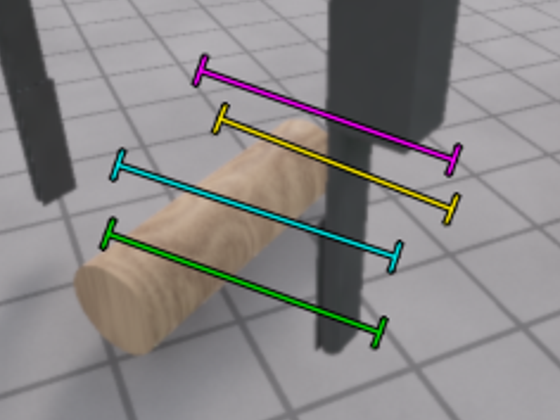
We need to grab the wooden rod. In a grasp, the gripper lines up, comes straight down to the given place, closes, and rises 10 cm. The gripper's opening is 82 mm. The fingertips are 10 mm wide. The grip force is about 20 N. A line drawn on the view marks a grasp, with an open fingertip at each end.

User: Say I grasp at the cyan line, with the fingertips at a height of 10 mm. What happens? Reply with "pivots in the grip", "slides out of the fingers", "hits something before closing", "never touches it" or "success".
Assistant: success
